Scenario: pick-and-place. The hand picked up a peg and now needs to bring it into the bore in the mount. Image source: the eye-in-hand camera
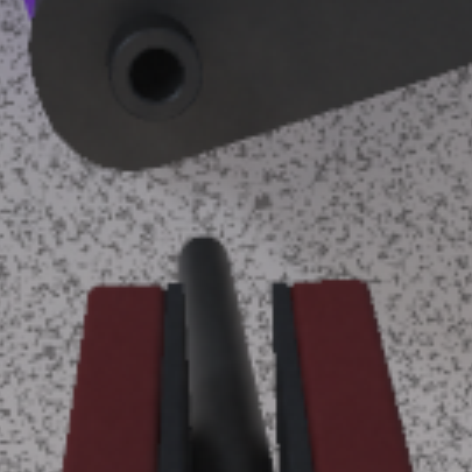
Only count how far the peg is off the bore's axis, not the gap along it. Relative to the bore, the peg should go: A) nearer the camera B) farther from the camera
A
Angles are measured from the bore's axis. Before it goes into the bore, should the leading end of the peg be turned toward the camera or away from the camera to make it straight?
toward
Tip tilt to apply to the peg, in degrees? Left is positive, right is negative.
+1.9°
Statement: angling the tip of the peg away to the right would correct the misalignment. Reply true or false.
false
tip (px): [203, 263]
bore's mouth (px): [156, 75]
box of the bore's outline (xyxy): [130, 49, 182, 101]
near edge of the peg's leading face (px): [197, 237]
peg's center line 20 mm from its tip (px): [214, 339]
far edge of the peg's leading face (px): [210, 289]
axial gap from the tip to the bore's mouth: 29 mm
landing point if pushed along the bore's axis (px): [177, 161]
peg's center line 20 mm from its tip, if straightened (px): [230, 370]
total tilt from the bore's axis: 8.1 deg
